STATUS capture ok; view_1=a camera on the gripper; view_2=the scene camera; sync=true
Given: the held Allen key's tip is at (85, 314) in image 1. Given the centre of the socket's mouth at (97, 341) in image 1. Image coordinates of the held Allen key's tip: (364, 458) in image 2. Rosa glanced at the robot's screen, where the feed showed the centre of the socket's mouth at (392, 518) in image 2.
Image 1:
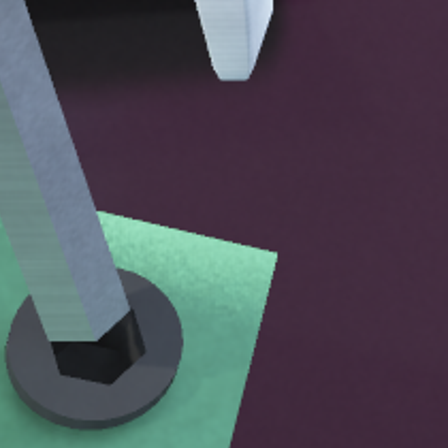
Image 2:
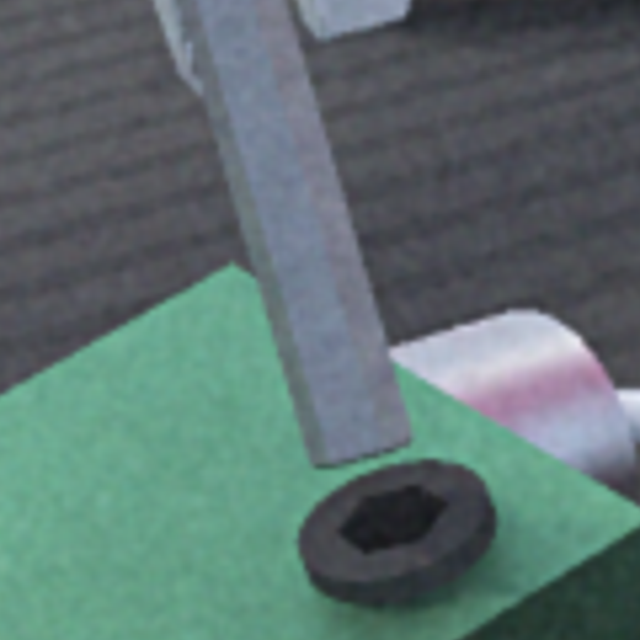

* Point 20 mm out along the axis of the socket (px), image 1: (131, 224)
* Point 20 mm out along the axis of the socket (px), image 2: (295, 253)
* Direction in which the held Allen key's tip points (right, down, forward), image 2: [0.27, 0.96, -0.12]
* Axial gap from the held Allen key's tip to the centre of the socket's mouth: 4 mm
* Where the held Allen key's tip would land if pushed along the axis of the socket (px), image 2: (383, 510)
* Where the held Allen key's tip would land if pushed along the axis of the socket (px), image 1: (79, 335)
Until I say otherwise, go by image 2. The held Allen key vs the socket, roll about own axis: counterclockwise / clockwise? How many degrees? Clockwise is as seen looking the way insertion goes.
0°
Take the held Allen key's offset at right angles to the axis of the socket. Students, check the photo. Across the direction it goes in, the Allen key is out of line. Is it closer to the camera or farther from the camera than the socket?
Farther
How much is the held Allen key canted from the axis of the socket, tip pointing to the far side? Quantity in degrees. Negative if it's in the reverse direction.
-27
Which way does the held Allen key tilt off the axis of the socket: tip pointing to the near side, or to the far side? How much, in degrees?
Near side, 27°
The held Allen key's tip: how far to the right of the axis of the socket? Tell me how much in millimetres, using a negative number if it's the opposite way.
0
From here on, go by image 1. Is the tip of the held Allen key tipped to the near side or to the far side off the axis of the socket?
Near side
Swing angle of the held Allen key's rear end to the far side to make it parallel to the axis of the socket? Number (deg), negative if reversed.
-15
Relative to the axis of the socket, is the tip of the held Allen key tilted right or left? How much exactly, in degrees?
Right, 23°
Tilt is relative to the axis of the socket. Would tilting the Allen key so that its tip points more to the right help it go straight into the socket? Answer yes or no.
no
